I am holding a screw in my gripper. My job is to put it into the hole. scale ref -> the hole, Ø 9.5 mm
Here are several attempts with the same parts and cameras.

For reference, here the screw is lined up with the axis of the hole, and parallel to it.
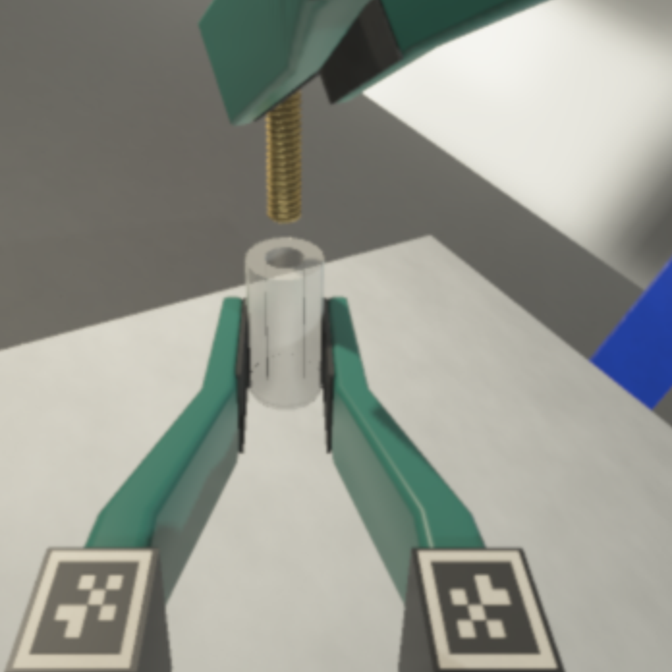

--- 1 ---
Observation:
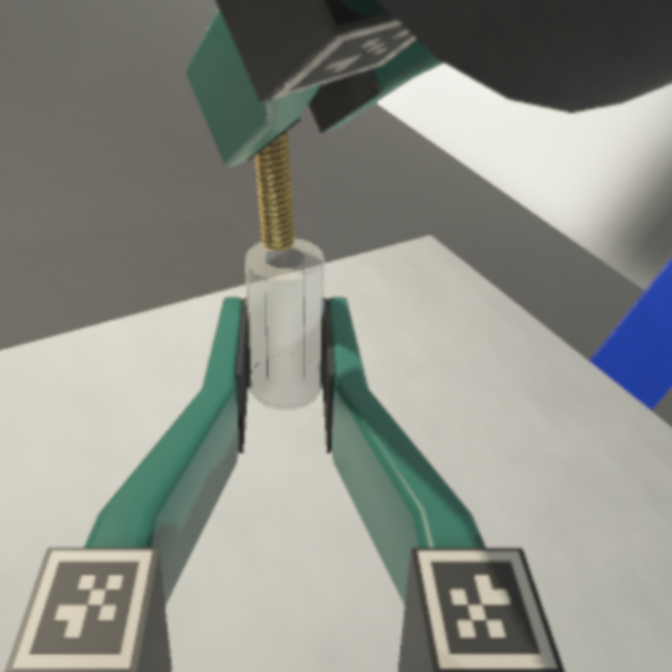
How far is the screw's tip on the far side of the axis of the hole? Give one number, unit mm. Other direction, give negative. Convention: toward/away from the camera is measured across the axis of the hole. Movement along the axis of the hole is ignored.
+3
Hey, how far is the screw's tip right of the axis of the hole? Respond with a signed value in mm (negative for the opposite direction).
-1
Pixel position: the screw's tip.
(278, 242)
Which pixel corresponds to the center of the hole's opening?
(284, 257)

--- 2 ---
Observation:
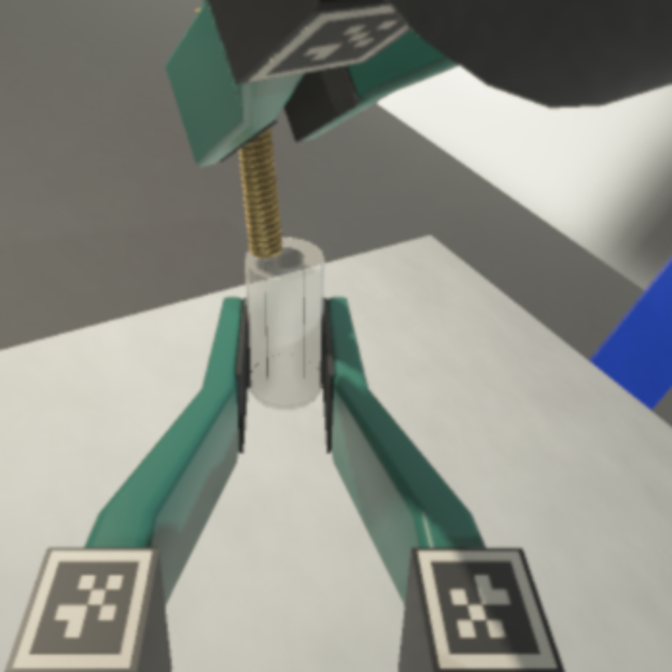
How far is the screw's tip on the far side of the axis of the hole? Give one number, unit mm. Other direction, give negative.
-1
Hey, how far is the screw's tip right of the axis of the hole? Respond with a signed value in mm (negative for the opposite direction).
-4
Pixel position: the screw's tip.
(266, 250)
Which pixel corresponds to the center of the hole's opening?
(284, 257)

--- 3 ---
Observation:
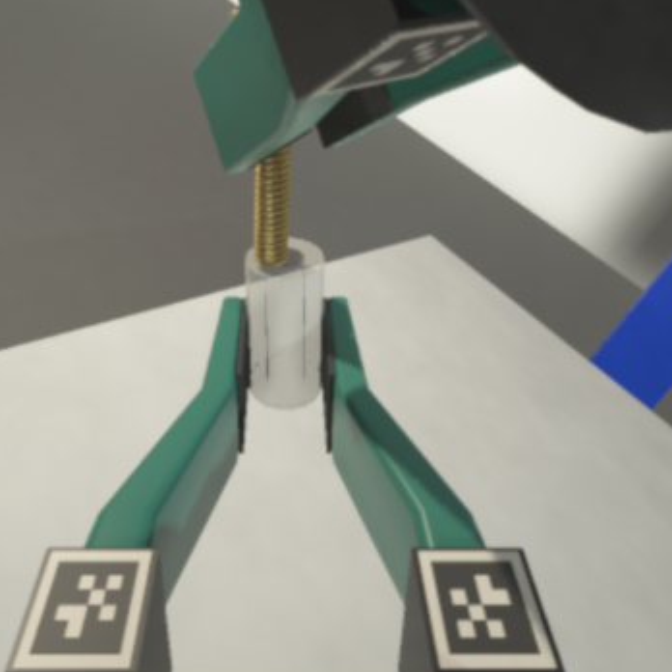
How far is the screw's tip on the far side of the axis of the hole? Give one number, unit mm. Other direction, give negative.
-3
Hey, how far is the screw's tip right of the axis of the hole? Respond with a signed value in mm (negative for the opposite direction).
-3
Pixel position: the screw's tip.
(270, 258)
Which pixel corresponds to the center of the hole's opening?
(284, 257)

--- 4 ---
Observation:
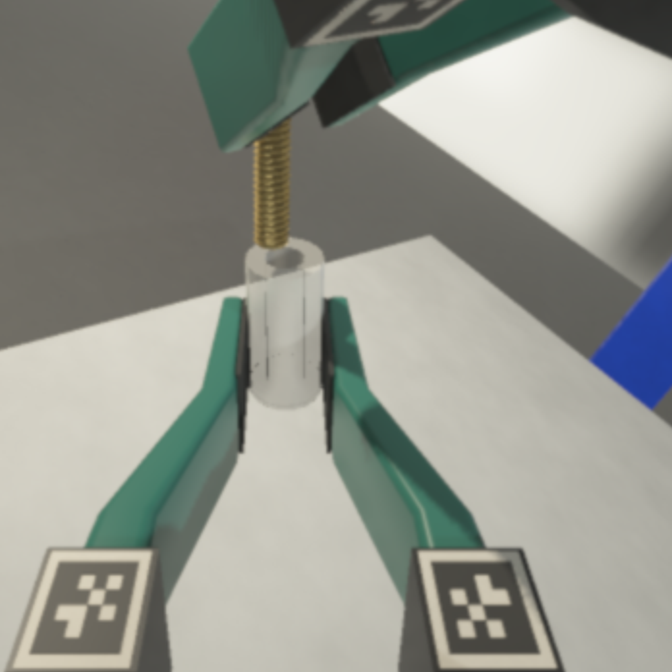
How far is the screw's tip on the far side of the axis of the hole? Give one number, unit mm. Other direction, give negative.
-5
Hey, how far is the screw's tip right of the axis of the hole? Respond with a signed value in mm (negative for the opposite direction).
-3
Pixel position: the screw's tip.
(271, 241)
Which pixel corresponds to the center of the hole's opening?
(284, 257)

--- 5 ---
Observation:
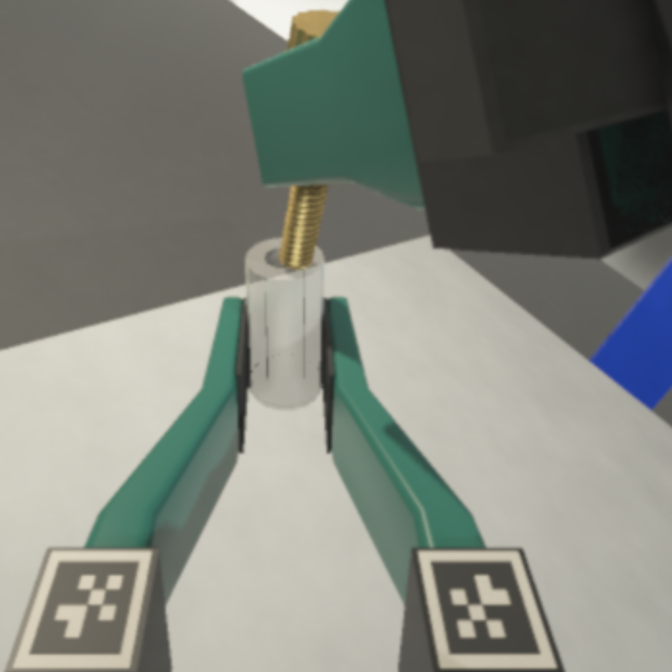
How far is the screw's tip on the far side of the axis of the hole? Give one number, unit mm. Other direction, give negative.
-4
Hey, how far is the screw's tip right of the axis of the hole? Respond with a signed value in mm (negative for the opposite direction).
+2
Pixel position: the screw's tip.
(295, 259)
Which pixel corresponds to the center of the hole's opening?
(284, 257)

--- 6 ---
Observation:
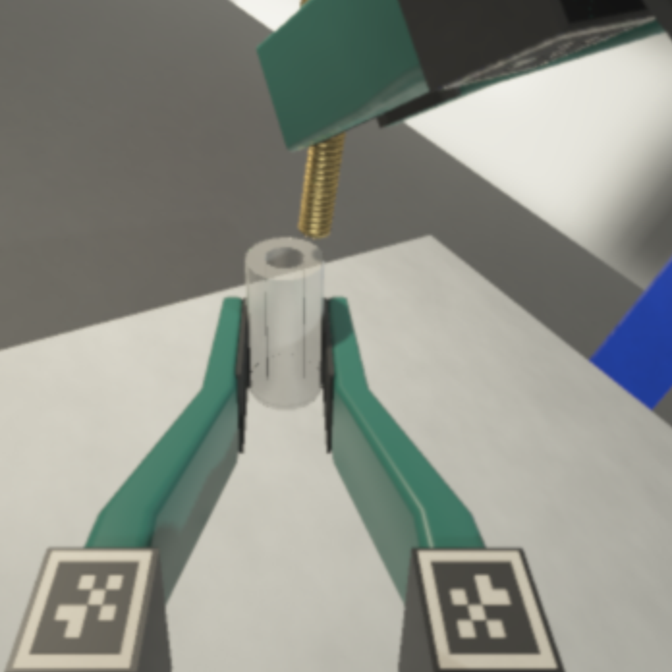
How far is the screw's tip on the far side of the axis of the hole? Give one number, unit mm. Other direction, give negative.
+4
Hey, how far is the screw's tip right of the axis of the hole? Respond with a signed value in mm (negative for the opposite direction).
+7
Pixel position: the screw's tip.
(314, 229)
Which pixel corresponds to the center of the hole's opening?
(284, 257)

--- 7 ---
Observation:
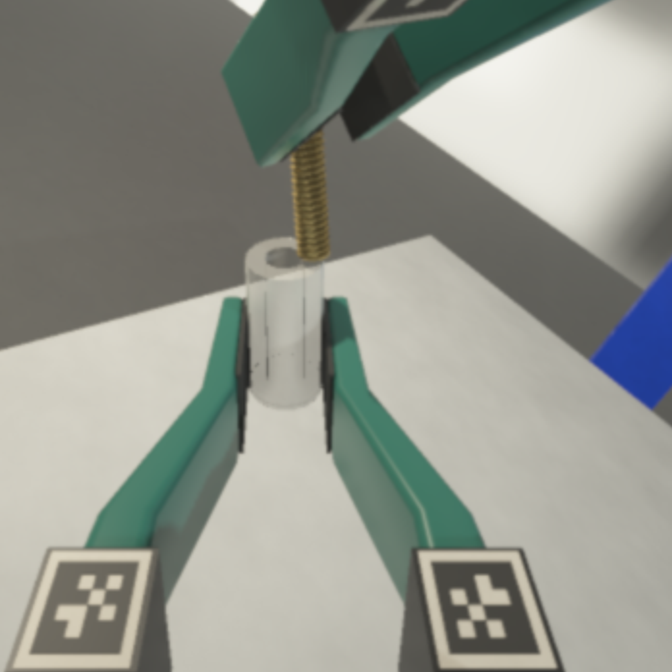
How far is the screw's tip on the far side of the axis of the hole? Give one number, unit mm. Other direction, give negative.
-1
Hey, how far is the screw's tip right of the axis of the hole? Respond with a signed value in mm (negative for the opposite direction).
+7
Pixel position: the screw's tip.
(313, 254)
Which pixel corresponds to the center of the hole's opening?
(284, 257)
